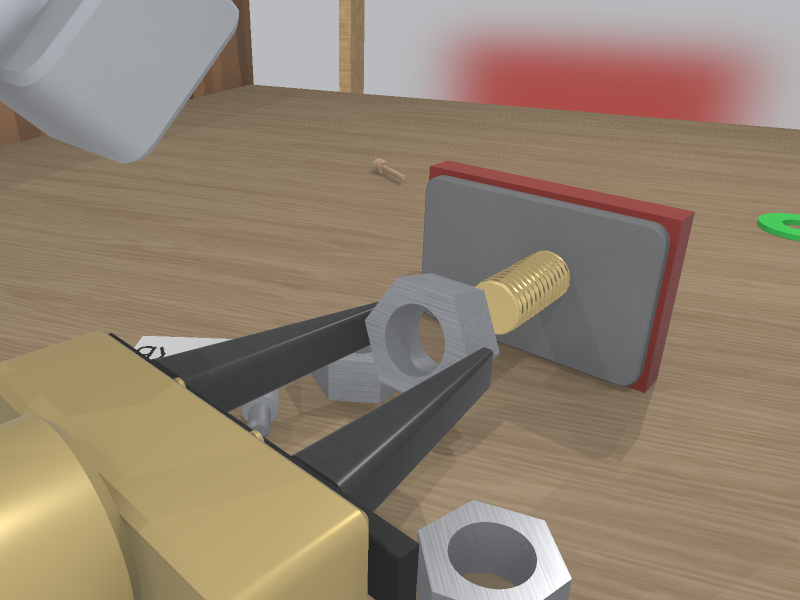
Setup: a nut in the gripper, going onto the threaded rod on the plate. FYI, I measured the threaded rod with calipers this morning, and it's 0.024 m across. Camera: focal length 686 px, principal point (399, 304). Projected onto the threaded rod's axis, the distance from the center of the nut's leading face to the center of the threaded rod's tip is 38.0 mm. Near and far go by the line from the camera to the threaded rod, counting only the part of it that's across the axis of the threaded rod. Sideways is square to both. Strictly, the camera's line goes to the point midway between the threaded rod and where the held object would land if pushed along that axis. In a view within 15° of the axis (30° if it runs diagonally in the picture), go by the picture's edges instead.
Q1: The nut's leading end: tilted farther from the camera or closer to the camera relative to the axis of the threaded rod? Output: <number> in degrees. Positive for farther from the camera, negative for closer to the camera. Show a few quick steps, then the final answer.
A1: Leading end at (447, 332)
20 mm back along its center line: (414, 340)
If it were straight, that would be at (414, 353)
The difference has a component of 6.3 px closer to the camera
At about 2.11 px/mm, that's 6.3 / 2.11 = 3.0 mm
Its rear end leans asin(3.0 / 20) = 9° that way, so its leading end points farther from the camera
Answer: +9

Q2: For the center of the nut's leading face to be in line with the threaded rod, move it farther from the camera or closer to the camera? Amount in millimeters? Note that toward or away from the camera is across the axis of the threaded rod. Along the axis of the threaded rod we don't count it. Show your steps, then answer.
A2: Leading end at (447, 332), threaded rod at (492, 308)
Gap along the axis ≈ 38.0 mm
Pushed straight on, it lands at (500, 299)
Its miss has a component of 11.5 px closer to the camera
Scale that way ≈ 2.0 px/mm
Offset = 11.5 / 2.0 = 5.8 mm
Answer: Farther, 5.8 mm

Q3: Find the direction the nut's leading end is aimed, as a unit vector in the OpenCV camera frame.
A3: [0.60, -0.10, 0.79]

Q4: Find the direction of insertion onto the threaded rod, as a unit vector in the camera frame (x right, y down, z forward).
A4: [0.61, -0.32, 0.72]

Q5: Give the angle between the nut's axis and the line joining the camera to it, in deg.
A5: 34°

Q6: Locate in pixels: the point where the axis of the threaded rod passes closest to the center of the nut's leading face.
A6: (439, 342)
